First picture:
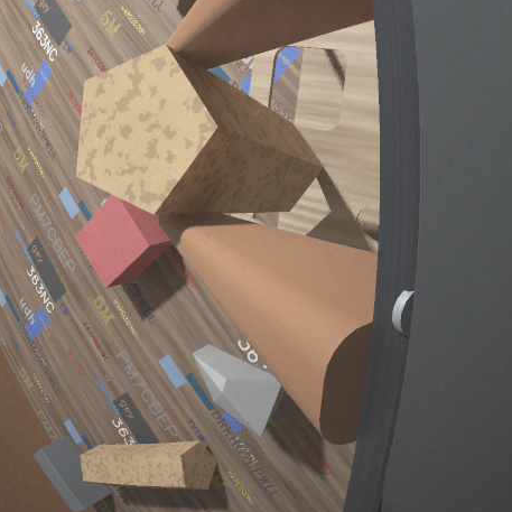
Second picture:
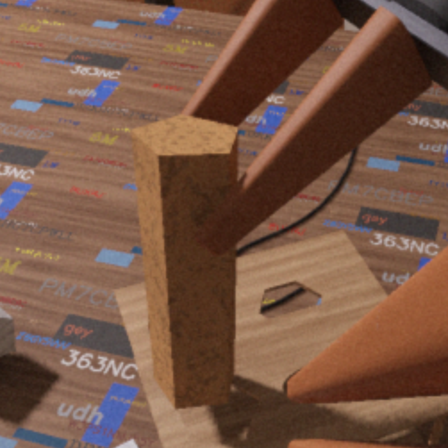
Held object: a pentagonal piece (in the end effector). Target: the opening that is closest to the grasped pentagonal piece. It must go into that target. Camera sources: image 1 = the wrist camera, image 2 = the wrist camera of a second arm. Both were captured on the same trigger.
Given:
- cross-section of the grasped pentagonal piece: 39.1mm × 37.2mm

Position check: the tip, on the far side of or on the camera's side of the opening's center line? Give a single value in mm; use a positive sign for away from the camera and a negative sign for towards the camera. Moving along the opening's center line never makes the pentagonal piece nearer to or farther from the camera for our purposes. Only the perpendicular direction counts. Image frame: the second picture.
14
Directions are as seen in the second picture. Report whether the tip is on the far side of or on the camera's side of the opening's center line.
far side
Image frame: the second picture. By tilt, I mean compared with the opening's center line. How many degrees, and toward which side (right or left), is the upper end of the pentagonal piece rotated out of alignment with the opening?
6.3° to the right
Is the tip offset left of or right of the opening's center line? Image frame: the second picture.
left
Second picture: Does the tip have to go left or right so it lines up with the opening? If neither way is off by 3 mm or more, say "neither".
right
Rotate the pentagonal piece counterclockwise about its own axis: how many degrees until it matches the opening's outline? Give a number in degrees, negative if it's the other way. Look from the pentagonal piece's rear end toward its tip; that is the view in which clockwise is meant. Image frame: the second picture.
-10.1
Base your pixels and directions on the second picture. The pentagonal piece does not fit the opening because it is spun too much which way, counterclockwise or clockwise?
counterclockwise
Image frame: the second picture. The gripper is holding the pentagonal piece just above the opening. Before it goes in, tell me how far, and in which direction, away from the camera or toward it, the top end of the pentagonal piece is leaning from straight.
10.1 degrees, away from the camera
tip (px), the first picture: (278, 167)
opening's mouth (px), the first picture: (288, 201)
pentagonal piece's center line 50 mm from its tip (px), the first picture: (239, 156)
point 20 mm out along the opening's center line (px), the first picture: (269, 206)
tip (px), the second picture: (196, 382)
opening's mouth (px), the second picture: (217, 410)
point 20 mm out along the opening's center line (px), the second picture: (213, 385)
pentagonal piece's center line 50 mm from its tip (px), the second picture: (193, 295)
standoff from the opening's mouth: 6 mm
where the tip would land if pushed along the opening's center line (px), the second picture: (198, 390)
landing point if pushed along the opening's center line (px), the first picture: (284, 166)
